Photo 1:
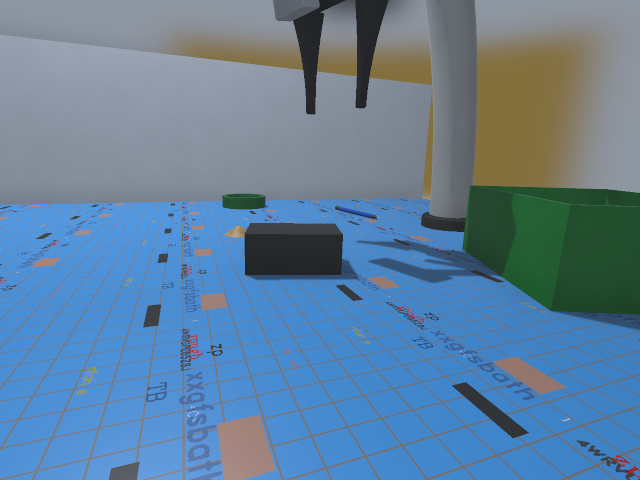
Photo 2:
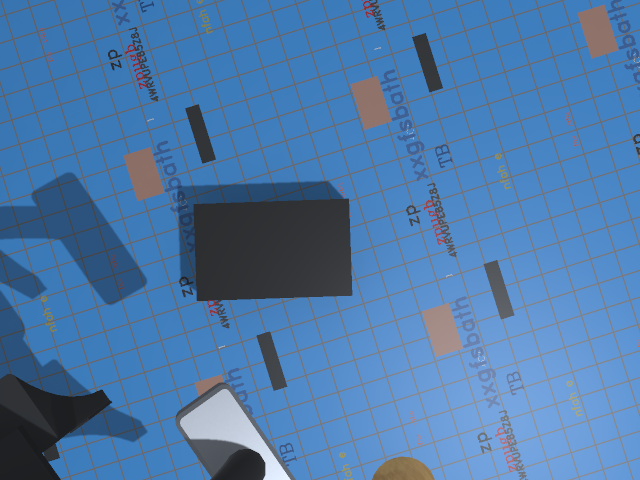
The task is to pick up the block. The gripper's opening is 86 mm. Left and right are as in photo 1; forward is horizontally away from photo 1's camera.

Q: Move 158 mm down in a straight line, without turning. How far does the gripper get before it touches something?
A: All the way
